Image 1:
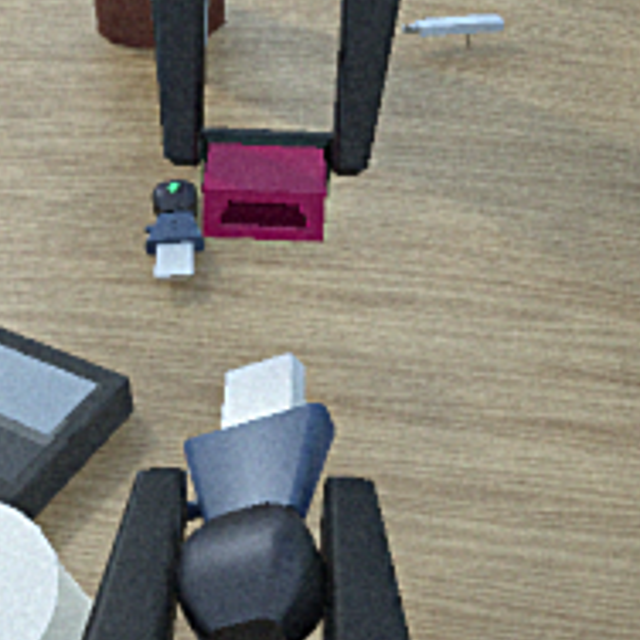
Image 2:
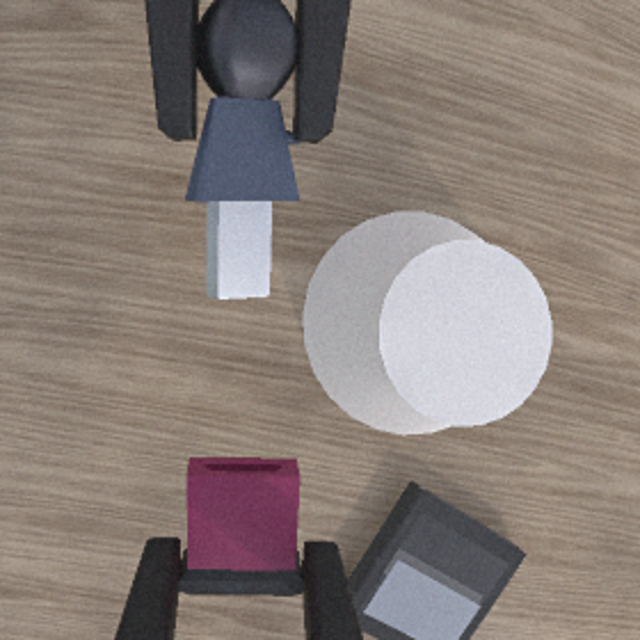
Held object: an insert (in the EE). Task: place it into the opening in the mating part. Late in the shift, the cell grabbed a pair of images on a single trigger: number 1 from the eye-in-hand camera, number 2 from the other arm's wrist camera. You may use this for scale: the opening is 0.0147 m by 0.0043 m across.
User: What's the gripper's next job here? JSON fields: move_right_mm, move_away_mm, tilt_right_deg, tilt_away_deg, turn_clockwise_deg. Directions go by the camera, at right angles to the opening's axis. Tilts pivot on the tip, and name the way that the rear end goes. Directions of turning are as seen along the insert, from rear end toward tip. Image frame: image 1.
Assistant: {"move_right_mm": -0.9, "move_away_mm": -10.6, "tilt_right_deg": 0, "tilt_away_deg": 2, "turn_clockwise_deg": 23}
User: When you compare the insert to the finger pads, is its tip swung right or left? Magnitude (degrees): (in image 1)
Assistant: 0 degrees
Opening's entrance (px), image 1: [263, 215]
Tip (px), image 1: [262, 369]
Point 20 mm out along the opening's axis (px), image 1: [260, 276]
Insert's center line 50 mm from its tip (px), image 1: [250, 609]
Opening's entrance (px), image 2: [243, 466]
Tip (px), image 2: [241, 296]
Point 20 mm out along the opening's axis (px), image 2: [245, 357]
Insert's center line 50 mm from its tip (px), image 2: [246, 21]
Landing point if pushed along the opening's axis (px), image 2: [238, 446]
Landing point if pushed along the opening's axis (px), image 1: [266, 272]
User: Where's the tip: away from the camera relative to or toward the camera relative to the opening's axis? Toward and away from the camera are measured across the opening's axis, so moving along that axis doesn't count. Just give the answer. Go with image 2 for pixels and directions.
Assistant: Away
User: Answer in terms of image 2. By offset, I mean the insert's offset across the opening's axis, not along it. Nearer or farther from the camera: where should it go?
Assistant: nearer
